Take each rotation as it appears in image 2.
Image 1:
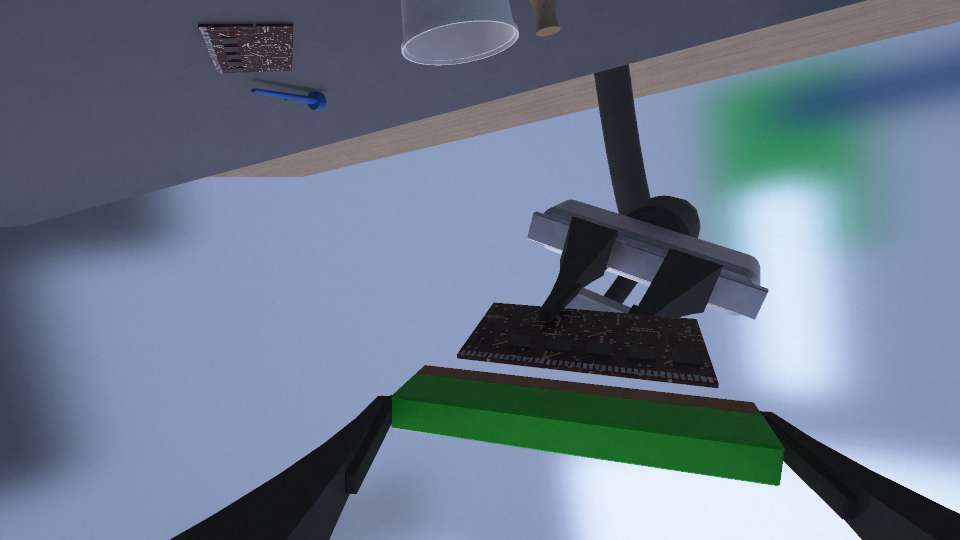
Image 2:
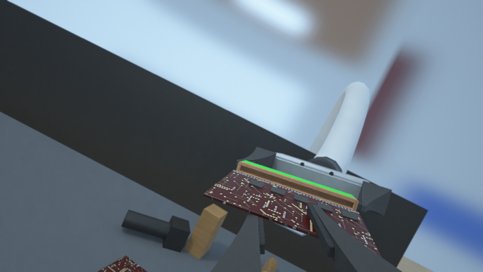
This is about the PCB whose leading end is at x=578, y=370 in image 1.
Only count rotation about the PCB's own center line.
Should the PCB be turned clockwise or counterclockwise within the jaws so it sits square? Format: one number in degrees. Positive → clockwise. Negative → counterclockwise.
-14.0
